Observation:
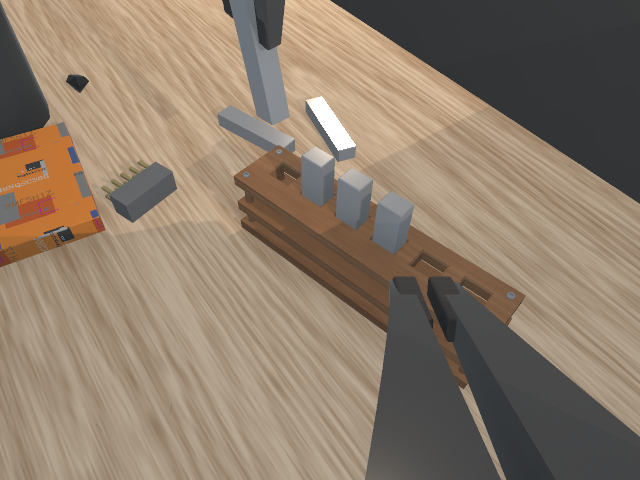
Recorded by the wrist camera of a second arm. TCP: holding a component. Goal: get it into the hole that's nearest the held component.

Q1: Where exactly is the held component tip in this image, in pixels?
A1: (273, 117)
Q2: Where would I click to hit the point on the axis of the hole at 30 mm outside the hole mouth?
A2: (283, 134)
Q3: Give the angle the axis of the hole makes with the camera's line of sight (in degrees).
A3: 47°
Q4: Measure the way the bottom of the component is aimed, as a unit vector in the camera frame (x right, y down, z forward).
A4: [0.12, 0.72, 0.68]
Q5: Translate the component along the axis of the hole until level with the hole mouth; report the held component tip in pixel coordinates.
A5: (277, 179)
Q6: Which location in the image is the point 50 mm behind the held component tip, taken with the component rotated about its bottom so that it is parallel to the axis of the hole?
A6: (267, 26)
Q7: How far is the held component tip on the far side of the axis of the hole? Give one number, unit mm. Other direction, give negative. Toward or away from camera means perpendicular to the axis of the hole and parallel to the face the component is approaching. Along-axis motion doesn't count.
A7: -4.5
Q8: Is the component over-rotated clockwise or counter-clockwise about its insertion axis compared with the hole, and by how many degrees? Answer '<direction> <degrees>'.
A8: clockwise 10
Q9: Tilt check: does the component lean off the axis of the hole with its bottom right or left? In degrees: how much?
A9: Right, 8°
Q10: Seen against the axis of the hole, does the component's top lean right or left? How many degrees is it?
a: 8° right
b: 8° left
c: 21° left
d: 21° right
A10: b
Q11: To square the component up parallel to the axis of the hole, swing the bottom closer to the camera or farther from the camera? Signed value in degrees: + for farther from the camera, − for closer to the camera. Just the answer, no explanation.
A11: 8
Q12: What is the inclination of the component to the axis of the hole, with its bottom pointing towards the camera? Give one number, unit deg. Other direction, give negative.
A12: 8
